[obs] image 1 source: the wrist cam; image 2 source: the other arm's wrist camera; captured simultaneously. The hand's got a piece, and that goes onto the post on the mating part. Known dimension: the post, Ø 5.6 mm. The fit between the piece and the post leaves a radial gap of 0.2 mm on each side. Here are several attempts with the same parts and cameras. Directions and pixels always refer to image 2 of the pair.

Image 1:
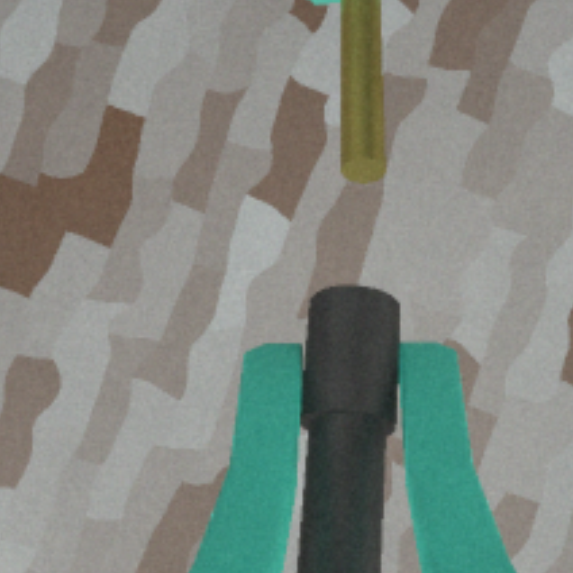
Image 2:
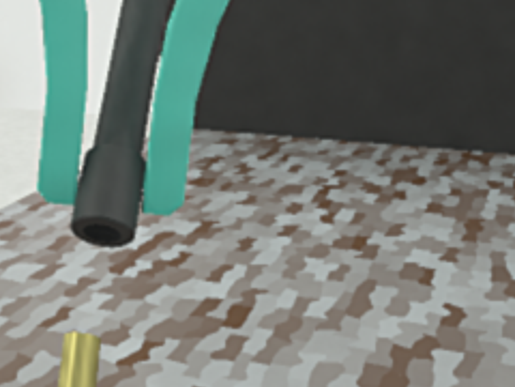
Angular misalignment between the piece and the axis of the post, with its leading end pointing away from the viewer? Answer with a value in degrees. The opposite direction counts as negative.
-5
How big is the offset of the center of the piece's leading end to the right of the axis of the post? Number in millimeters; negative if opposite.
1.2

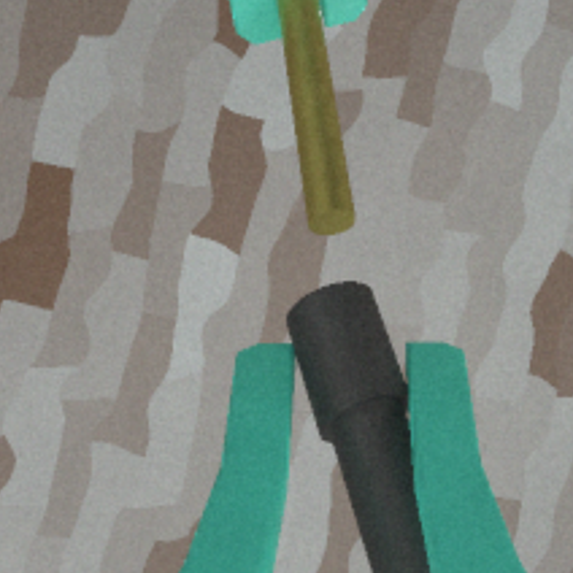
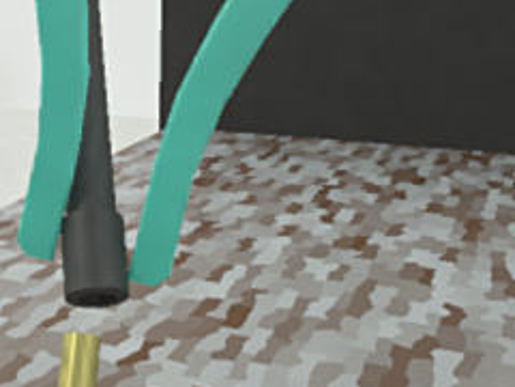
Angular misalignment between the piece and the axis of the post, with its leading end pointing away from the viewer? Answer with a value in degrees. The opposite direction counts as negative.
-1
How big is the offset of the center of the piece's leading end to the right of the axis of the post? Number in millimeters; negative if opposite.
1.6
